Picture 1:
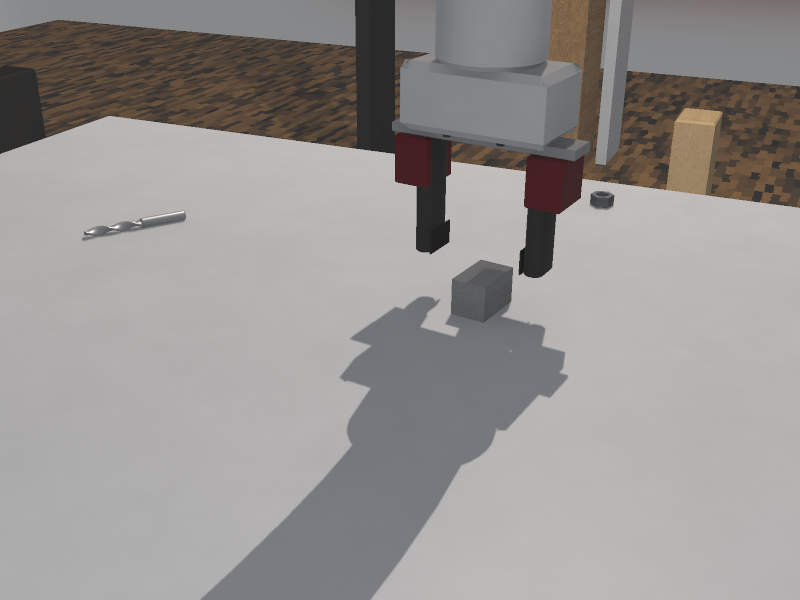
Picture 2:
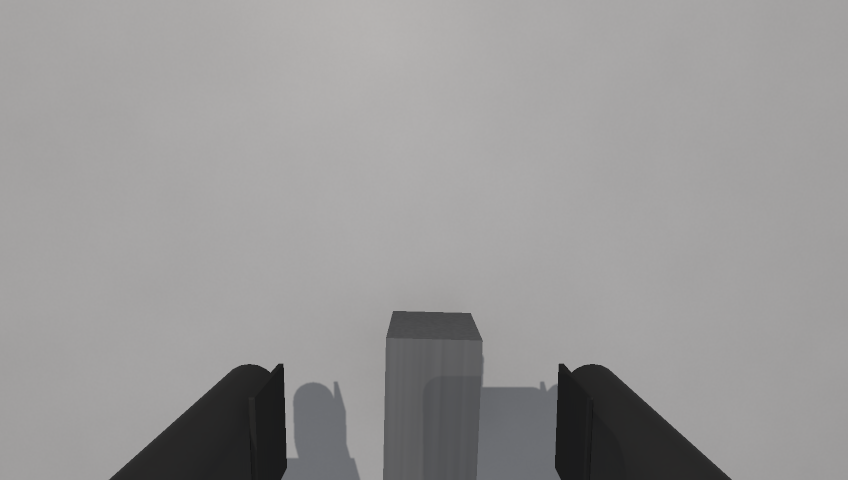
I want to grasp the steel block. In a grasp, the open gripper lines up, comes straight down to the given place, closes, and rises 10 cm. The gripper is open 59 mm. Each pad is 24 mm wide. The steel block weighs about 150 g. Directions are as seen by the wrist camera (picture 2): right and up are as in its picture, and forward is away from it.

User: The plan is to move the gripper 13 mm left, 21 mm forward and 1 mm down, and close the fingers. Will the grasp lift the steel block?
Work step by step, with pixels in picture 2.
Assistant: Open fingertips: (264, 387) and (483, 387)
Their height above the table: 11 mm
Way in: clear.
The fingers overlap it by 13 mm from their tips.
Width at the pads: 22 mm
Once gripped, the pads press on it head-on.
Weight: about 150 g
Center of mass: (430, 390), 0 mm horizontally from the middle of where it's gripped
The pads can hold that.
Answer: Yes.

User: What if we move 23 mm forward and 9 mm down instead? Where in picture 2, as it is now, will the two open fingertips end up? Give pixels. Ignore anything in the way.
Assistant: (314, 413) and (529, 413)
